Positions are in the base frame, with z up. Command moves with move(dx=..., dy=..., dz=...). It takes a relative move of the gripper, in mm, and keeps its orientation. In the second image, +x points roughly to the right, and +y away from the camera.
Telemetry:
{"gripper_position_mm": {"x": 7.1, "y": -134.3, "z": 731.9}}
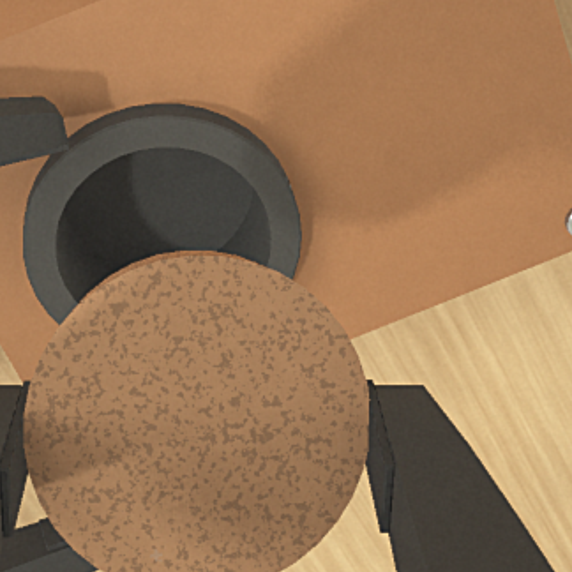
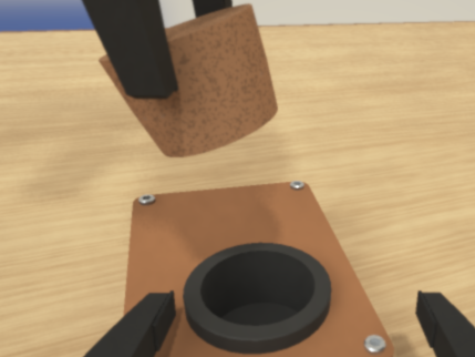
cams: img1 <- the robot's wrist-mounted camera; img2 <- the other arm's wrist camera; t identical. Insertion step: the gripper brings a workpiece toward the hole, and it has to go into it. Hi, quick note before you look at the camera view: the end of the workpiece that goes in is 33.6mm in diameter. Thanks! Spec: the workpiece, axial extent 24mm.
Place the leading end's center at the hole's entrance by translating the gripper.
move(dx=8.0, dy=-1.5, dz=-49.9)
